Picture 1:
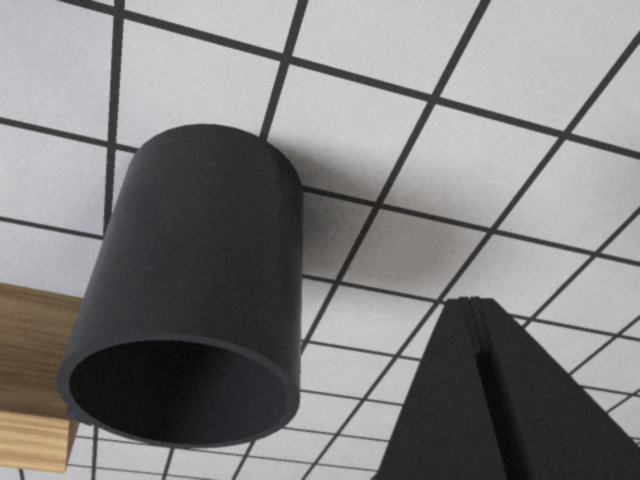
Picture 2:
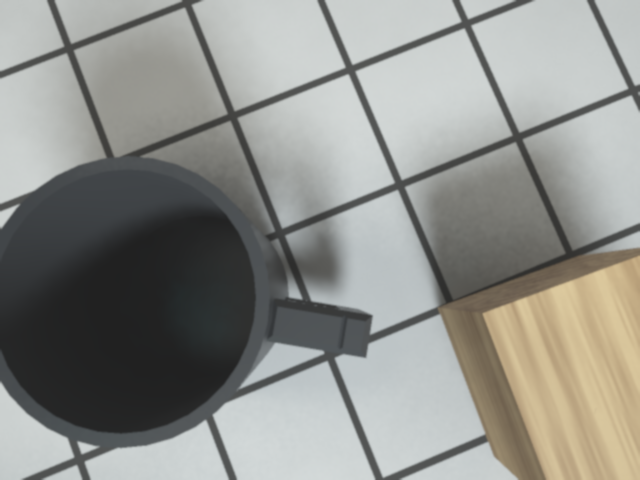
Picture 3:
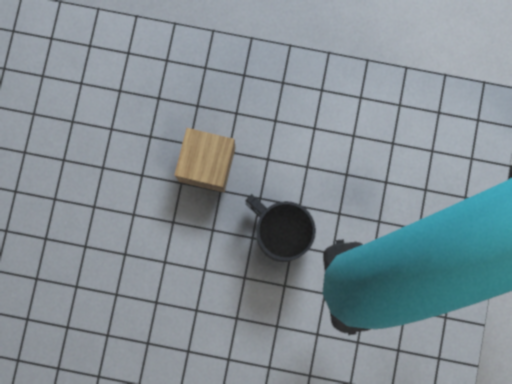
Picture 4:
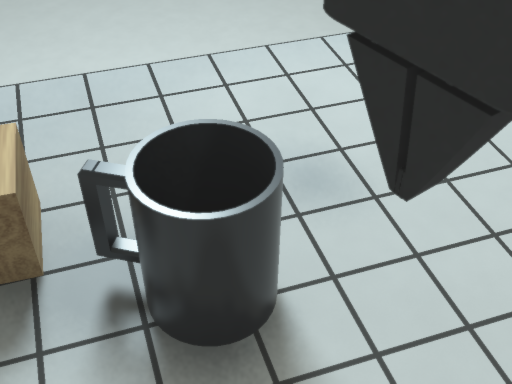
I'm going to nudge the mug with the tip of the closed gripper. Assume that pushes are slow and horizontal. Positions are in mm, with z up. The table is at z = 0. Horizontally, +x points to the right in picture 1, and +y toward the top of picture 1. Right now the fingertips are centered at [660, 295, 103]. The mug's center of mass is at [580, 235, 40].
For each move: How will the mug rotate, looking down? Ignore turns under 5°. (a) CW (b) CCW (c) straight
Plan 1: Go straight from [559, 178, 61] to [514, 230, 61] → a
